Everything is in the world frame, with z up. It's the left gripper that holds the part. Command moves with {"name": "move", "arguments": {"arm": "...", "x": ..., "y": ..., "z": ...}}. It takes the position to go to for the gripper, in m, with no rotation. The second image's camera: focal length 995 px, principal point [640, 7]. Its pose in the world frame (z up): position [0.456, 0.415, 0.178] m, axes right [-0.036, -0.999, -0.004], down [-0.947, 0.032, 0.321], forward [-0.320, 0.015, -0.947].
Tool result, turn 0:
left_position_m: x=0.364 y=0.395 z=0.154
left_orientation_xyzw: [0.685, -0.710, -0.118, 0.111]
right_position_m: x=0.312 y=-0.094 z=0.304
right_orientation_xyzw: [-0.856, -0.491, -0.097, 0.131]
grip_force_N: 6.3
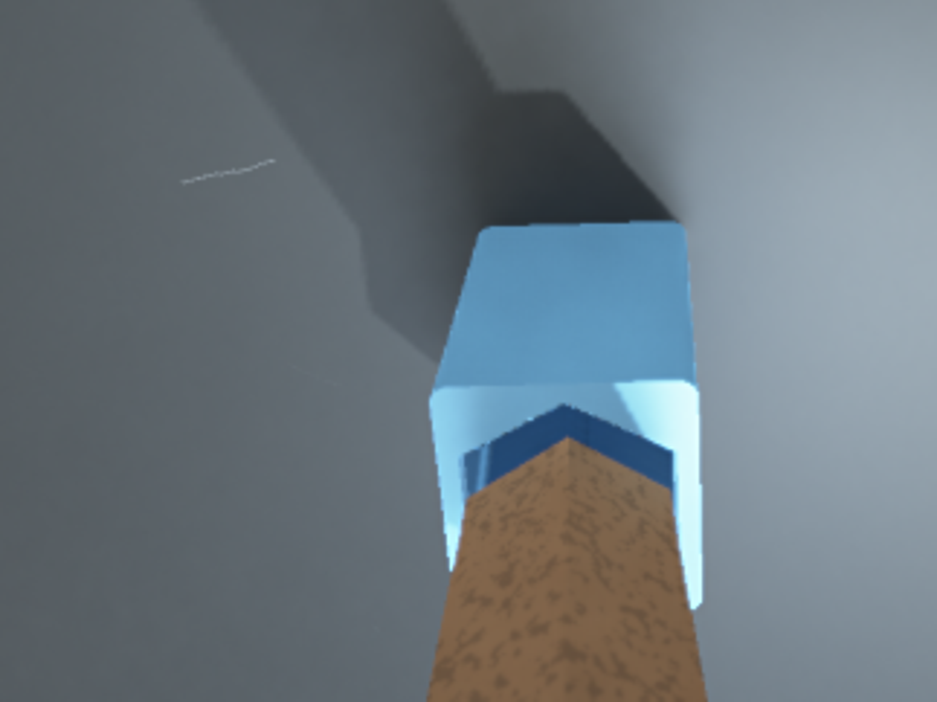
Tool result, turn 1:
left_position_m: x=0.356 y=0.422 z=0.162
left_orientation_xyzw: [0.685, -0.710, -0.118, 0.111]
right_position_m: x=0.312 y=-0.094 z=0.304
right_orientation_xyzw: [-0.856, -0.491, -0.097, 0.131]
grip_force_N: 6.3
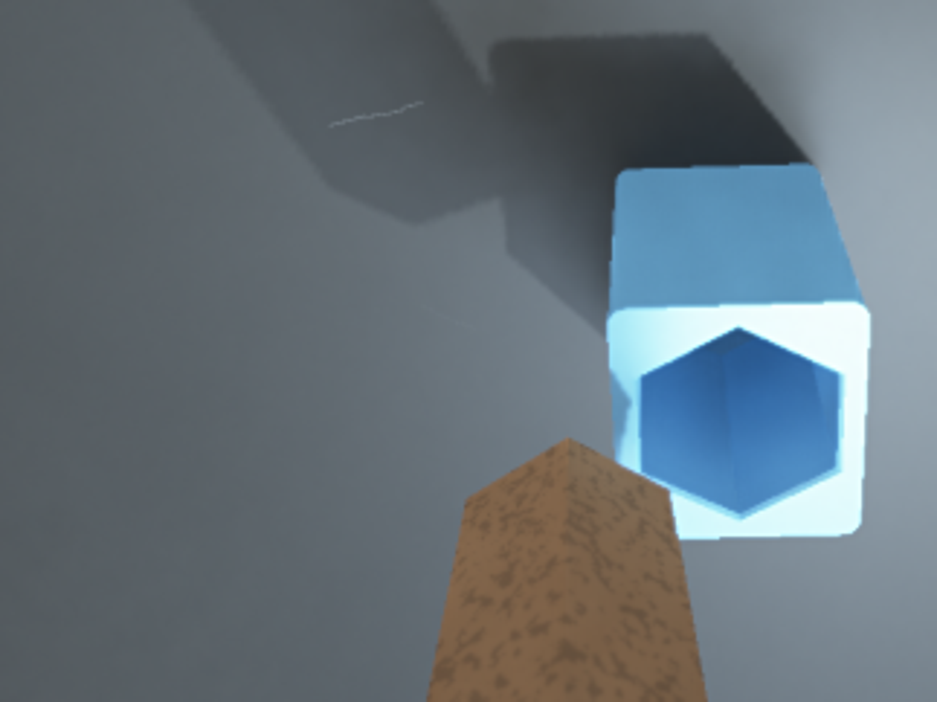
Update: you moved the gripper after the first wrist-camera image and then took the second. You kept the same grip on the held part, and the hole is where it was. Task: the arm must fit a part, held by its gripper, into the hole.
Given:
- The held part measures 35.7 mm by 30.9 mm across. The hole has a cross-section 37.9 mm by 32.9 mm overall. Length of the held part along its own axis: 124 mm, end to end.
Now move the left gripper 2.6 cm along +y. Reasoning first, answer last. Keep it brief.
Now at x=0.356 y=0.422 z=0.162
Move by x=0.000 y=0.026 z=0.000
x: 0.356 + 0.000 = 0.356
y: 0.422 + 0.026 = 0.448
z: 0.162 + 0.000 = 0.162
Answer: {"name": "move", "arguments": {"arm": "left", "x": 0.356, "y": 0.448, "z": 0.162}}
